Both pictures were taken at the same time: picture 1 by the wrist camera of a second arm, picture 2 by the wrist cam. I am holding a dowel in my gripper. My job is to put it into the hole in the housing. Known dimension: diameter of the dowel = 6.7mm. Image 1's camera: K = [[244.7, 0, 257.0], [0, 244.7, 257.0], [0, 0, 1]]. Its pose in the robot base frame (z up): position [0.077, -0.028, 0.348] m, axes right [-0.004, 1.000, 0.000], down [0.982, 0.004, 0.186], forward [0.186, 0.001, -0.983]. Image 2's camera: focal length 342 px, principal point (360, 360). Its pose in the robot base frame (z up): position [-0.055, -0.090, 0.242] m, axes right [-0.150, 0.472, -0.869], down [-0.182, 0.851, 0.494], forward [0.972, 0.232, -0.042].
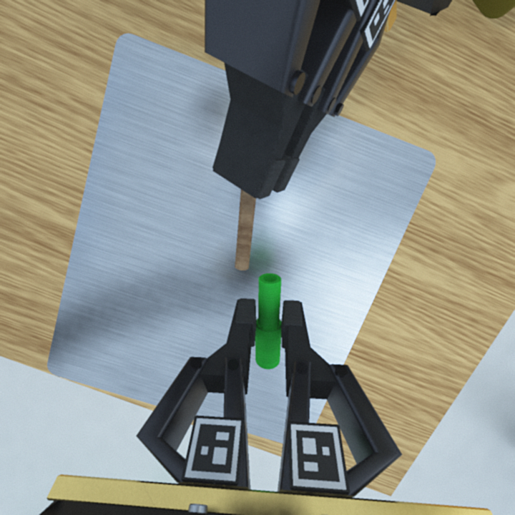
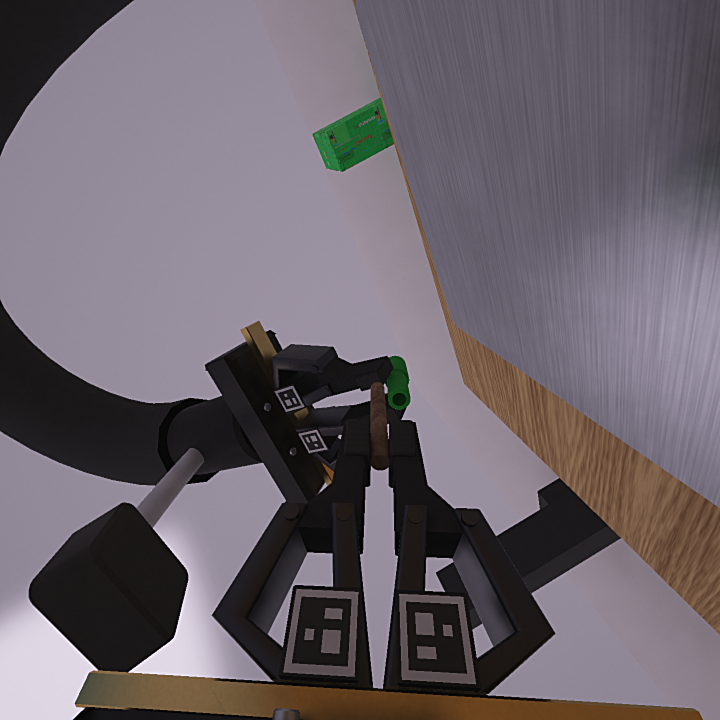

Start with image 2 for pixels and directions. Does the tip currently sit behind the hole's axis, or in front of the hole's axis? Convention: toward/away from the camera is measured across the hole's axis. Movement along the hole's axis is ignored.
In front
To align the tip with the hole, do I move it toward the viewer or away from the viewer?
Away
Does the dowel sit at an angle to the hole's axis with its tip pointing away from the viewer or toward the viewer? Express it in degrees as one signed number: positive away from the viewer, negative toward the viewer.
-6
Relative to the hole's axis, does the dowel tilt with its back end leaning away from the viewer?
Yes
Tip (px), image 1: (241, 266)
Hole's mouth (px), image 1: (270, 278)
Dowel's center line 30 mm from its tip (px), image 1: (247, 204)
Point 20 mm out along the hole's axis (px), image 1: (271, 241)
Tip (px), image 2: (377, 388)
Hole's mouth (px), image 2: (399, 399)
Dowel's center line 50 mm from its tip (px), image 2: (379, 454)
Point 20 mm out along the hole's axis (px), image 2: (401, 416)
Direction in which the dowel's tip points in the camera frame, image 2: [0.03, -0.39, 0.92]
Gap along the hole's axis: 9 mm
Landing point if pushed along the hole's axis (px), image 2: (377, 381)
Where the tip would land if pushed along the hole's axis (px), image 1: (242, 283)
